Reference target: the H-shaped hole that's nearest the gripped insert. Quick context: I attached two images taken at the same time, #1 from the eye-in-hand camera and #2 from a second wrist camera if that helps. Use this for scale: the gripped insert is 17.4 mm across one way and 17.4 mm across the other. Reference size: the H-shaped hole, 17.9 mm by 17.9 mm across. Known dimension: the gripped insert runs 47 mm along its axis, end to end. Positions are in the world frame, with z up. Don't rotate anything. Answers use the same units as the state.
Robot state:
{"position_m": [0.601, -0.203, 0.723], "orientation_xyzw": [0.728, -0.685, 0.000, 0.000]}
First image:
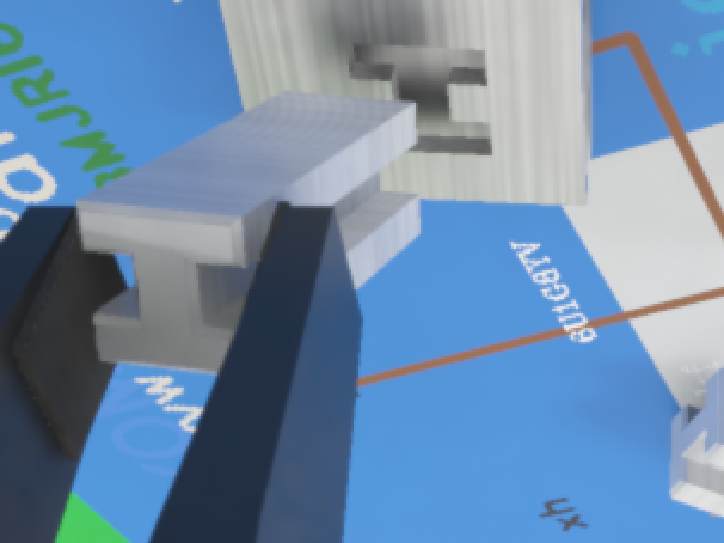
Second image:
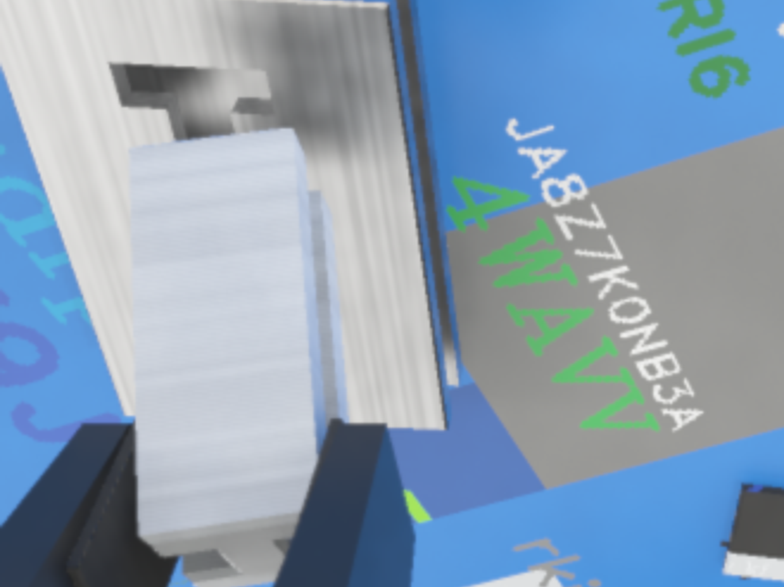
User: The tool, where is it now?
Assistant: [0.601, -0.203, 0.723]
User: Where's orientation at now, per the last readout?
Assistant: [0.728, -0.685, 0.000, 0.000]
